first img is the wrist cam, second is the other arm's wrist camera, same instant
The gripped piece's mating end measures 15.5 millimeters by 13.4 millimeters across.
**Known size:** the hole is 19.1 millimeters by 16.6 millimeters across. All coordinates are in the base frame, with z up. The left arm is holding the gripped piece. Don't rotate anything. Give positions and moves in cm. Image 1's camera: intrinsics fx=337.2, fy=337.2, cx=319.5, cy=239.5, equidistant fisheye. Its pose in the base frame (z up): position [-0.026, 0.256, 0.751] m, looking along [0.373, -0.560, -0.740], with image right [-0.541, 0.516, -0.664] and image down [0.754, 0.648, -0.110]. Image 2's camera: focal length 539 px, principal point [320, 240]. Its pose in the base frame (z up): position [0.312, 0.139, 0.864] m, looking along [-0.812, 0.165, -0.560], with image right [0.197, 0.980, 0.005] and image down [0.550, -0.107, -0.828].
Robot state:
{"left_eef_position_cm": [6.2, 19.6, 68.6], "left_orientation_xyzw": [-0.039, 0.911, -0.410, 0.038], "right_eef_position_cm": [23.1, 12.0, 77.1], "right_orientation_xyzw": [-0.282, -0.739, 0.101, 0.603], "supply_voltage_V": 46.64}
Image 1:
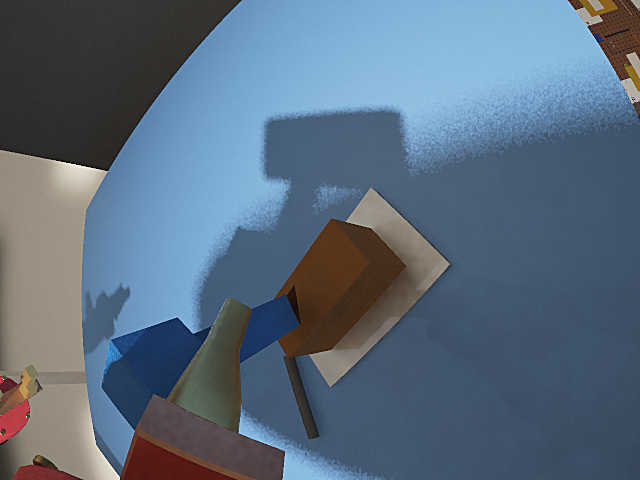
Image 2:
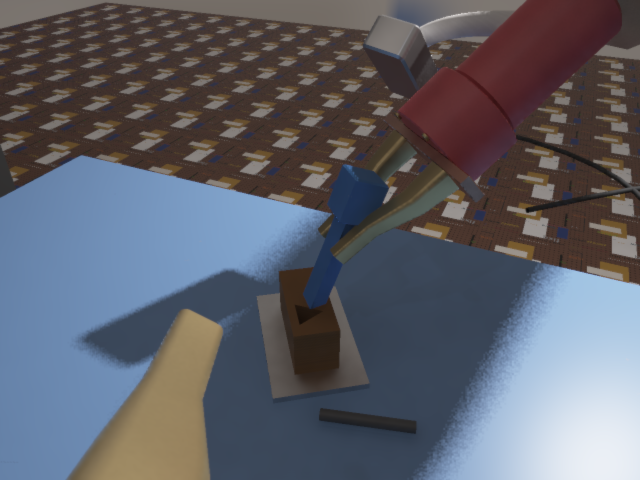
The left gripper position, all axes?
[6.2, 19.6, 68.6]
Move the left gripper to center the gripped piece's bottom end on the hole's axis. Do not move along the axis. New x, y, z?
[6.3, 19.1, 68.6]
